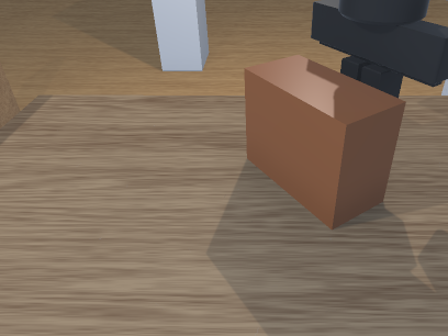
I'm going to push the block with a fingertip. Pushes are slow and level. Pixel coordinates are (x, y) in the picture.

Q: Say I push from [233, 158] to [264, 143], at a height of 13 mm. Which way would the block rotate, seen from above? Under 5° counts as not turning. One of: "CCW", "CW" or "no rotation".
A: CW
